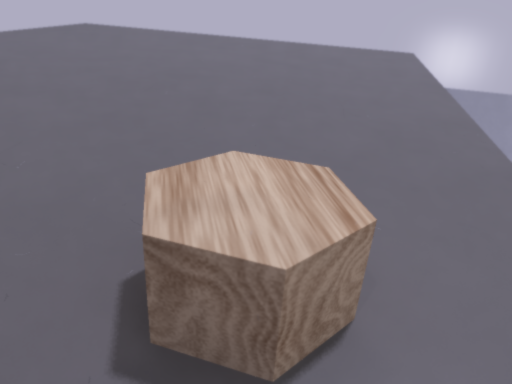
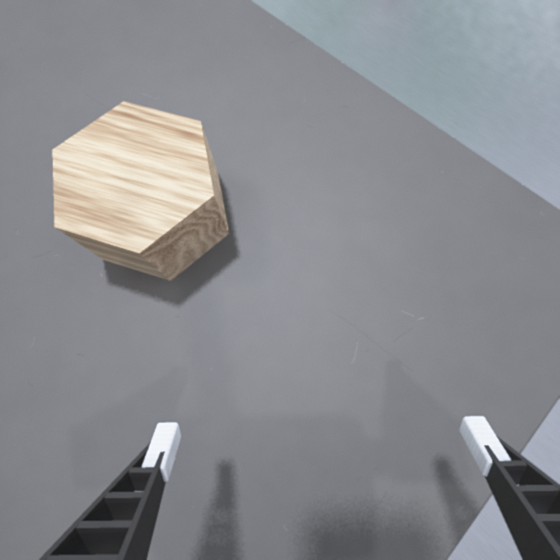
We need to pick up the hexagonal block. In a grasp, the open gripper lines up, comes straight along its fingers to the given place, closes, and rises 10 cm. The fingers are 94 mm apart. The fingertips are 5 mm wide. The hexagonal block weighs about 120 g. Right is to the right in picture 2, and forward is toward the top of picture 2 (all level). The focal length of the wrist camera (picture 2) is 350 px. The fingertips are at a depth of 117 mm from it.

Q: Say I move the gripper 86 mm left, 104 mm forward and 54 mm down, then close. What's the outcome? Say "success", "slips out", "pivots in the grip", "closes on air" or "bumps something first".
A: success

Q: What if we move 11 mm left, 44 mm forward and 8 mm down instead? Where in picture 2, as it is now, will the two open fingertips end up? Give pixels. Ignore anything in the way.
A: [167, 307] and [406, 301]

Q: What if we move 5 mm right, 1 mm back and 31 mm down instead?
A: [213, 423] and [437, 419]

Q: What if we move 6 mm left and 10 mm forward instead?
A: [165, 396] and [438, 390]

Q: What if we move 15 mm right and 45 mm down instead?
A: [242, 417] and [448, 413]

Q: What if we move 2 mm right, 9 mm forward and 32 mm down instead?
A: [208, 398] and [428, 393]

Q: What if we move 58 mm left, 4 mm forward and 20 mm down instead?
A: [52, 413] and [287, 408]
